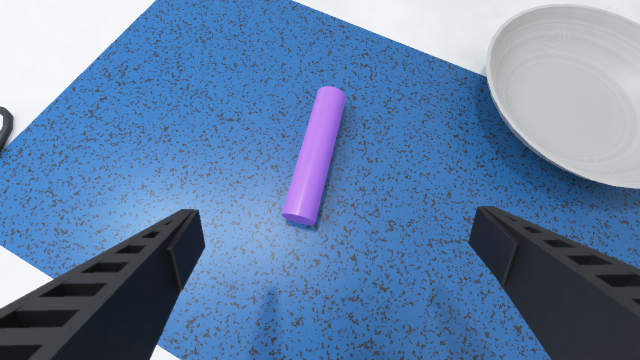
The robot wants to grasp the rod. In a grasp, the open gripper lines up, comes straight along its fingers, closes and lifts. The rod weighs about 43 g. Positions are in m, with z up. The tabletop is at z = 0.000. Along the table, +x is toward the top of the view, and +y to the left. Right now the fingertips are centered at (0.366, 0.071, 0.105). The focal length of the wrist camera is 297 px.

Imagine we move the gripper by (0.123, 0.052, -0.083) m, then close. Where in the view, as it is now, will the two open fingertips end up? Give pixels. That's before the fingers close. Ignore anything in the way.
(194, 92) and (325, 92)

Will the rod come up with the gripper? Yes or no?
No
